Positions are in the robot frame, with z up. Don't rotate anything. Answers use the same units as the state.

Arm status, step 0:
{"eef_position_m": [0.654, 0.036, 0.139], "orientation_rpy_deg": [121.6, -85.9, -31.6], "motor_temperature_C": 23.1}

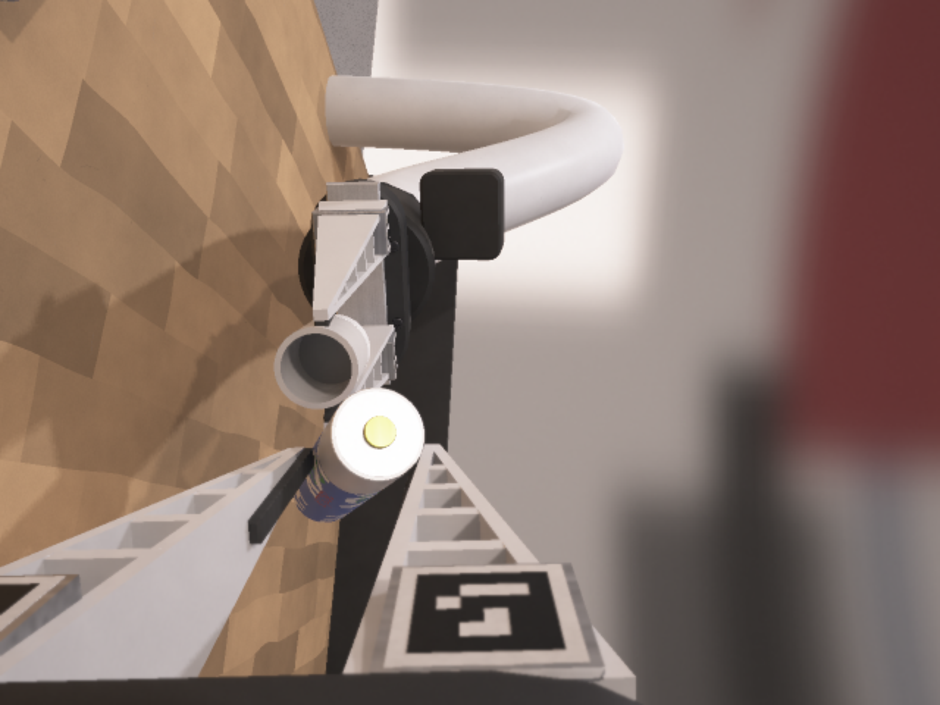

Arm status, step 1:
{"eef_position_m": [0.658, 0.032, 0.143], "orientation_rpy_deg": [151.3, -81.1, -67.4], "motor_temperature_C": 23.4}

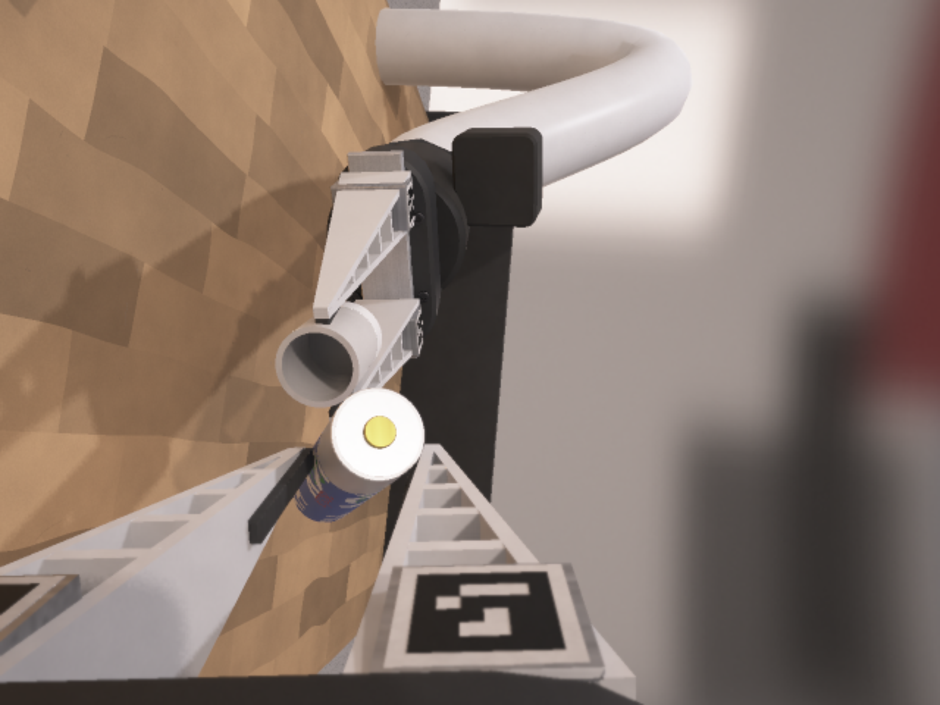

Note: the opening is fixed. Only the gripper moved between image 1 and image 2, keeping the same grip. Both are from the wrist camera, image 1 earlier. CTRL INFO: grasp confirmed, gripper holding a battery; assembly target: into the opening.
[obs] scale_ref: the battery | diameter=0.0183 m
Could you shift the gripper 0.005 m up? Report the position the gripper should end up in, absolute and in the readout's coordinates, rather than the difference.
[0.658, 0.032, 0.148]
